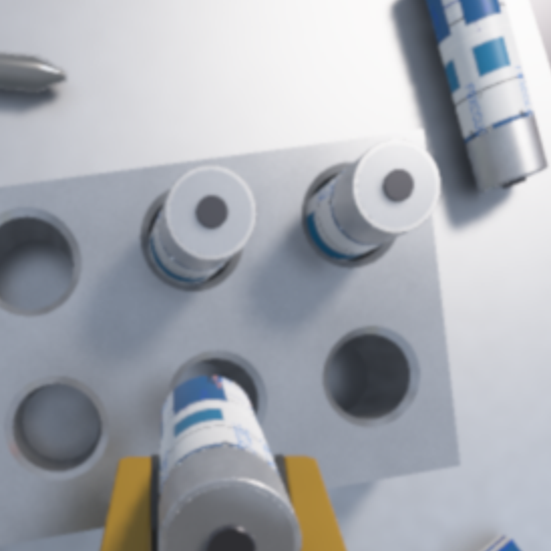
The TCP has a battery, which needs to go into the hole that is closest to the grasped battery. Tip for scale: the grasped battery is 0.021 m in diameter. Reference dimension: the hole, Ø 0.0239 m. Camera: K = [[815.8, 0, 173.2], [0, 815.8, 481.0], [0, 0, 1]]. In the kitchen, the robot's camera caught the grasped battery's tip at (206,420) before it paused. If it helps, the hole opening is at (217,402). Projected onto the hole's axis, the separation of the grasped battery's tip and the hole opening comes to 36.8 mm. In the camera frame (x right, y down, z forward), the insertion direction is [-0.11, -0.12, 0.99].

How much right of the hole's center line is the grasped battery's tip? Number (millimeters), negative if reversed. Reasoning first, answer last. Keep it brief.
Tip at (206,420), hole at (217,402)
Gap along the axis ≈ 36.8 mm
Pushed straight in, it lands at (187,414)
Its miss has a component of 30.1 px left
Scale that way ≈ 3.64 px/mm
Offset = 30.1 / 3.64 = 8.3 mm
So: -8.3

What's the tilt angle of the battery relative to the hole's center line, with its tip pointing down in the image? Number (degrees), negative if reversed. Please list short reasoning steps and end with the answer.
Tip at (206,420)
50 mm back along its center line: (221,498)
If it were straight, that would be at (251,433)
The difference has a component of 65.3 px down in the image
At about 5.92 px/mm, that's 65.3 / 5.92 = 11.0 mm
Its rear end leans asin(11.0 / 50) = 13° that way, so its tip points up in the image
So: -13

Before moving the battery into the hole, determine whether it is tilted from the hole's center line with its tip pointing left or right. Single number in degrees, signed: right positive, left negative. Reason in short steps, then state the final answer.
Tip at (206,420)
50 mm back along its center line: (221,498)
If it were straight, that would be at (251,433)
The difference has a component of 27.6 px left
At about 5.86 px/mm, that's 27.6 / 5.86 = 4.7 mm
Its rear end leans asin(4.7 / 50) = 5° that way, so its tip points right
So: +5

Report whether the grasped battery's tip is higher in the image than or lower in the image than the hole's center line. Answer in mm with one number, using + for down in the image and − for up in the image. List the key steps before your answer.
Tip at (206,420), hole at (217,402)
Gap along the axis ≈ 36.8 mm
Pushed straight in, it lands at (187,414)
Its miss has a component of 12.7 px down in the image
Scale that way ≈ 3.69 px/mm
Offset = 12.7 / 3.69 = 3.4 mm
So: +3.4

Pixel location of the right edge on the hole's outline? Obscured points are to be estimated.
(260,402)

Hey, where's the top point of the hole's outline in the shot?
(217,357)

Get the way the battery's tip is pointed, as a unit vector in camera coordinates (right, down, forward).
[-0.01, -0.33, 0.94]

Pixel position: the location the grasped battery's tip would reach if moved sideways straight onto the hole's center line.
(242,405)
